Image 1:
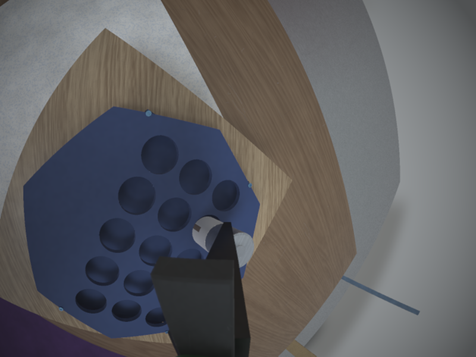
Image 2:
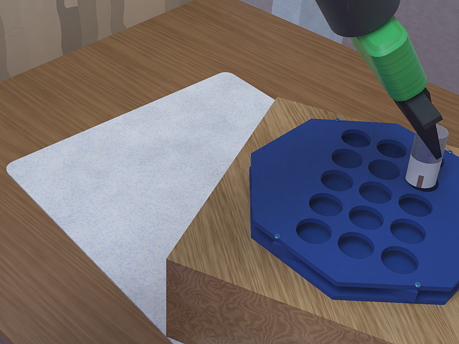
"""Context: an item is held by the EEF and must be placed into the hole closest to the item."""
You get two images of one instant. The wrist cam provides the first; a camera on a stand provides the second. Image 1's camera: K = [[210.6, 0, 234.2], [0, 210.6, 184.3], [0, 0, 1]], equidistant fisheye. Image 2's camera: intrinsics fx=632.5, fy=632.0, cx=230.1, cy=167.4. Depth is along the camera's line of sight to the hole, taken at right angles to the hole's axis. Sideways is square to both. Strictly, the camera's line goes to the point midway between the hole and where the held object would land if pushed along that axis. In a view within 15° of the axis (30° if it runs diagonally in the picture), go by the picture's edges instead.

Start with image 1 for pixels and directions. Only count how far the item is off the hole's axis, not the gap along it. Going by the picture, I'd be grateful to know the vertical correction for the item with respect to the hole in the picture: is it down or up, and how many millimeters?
Up, 1.5 mm
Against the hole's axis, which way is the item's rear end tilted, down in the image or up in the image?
Up
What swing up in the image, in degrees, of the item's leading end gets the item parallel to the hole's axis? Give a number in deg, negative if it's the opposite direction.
+4
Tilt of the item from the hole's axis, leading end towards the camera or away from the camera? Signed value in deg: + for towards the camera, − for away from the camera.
-5
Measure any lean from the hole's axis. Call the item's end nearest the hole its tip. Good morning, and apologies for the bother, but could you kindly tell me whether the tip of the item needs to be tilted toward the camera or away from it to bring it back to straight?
Toward
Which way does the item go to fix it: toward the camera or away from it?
Away from the camera, 1.4 mm.
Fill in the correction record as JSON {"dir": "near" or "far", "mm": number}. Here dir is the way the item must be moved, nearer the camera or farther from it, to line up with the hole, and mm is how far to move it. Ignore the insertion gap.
{"dir": "far", "mm": 1.4}
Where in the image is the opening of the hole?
(207, 230)
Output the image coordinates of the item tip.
(206, 231)
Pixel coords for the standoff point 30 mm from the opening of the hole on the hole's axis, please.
(225, 244)
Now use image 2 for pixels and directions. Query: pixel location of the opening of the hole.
(422, 181)
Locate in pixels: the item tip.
(420, 179)
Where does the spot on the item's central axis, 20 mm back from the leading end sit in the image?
(425, 160)
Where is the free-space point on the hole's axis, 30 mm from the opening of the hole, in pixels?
(431, 154)
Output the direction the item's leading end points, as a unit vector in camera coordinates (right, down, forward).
[-0.03, 0.83, 0.55]
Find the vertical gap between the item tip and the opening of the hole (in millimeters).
1.5
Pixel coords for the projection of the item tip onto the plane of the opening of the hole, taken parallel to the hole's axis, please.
(420, 181)
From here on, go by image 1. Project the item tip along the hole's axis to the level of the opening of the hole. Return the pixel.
(205, 230)
